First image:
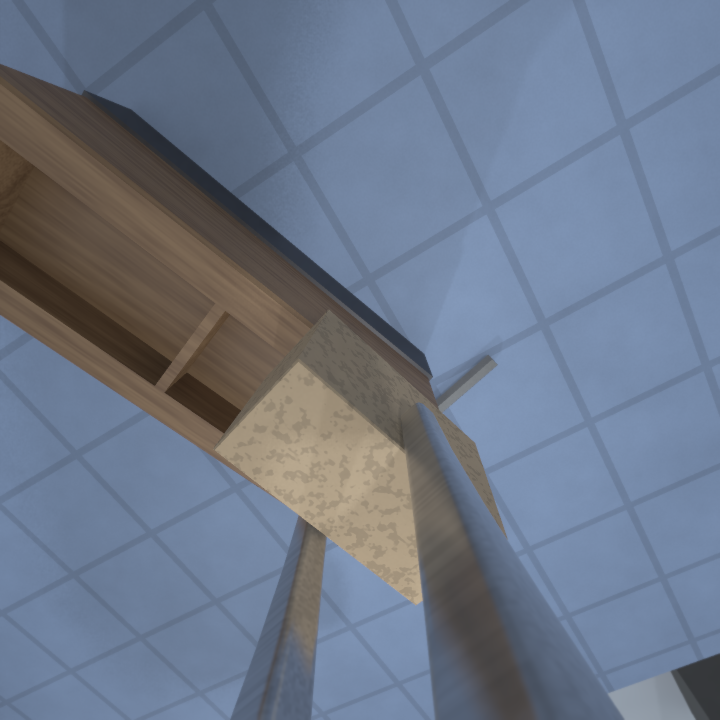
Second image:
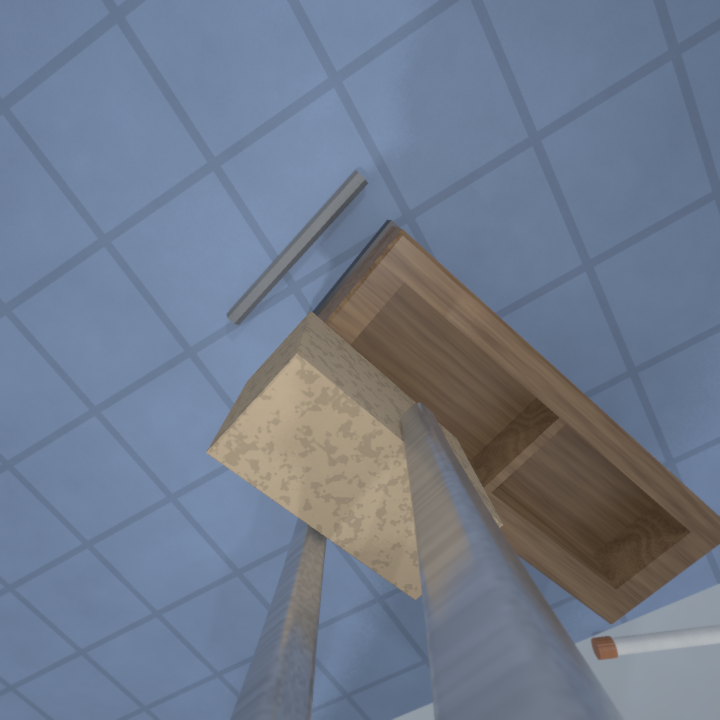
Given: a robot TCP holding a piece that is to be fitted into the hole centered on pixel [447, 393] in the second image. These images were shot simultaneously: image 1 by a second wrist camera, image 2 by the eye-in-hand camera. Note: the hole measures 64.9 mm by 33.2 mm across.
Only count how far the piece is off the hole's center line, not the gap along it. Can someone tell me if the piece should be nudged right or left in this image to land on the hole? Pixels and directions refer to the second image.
It should be nudged right.
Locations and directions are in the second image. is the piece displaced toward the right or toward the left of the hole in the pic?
toward the left
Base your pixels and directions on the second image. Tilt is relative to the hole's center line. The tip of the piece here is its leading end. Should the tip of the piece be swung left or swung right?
It should be swung right.
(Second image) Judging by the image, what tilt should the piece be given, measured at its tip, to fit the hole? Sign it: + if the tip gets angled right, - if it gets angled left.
3°
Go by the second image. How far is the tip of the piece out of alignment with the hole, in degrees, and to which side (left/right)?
3 degrees, left
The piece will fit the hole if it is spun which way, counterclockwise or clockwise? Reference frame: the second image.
counterclockwise
